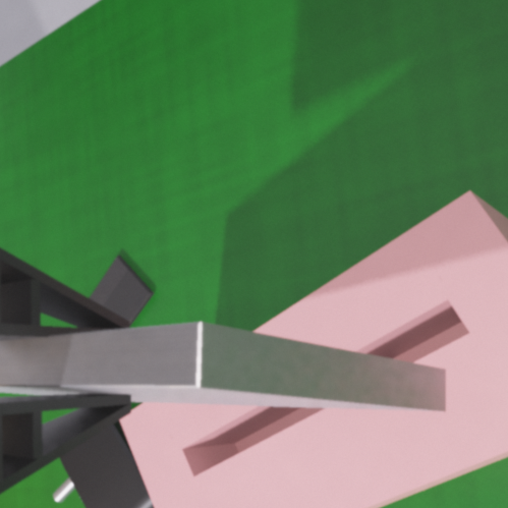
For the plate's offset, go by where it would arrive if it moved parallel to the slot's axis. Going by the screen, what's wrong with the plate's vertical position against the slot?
It's high
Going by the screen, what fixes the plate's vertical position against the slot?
Bring it lower
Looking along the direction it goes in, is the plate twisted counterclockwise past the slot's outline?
No.
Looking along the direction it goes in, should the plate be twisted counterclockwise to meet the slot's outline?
Yes.
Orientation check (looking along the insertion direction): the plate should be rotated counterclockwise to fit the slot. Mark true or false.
True
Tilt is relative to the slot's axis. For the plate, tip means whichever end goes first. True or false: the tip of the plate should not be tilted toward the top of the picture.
False
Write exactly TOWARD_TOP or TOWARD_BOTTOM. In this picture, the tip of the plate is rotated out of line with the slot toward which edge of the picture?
TOWARD_BOTTOM
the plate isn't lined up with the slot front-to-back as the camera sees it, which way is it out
back, away from the camera
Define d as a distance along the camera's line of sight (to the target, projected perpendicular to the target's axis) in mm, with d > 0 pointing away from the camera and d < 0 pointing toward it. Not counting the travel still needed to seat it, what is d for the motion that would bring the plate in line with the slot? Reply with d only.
-1.0
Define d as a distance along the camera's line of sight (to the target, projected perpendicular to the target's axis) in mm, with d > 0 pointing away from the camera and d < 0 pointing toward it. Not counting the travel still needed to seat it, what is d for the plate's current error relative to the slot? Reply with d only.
1.0
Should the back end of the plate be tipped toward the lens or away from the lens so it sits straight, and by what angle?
Toward the lens, 6°
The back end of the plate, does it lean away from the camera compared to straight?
Yes
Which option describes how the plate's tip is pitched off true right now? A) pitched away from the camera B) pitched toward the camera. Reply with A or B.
B
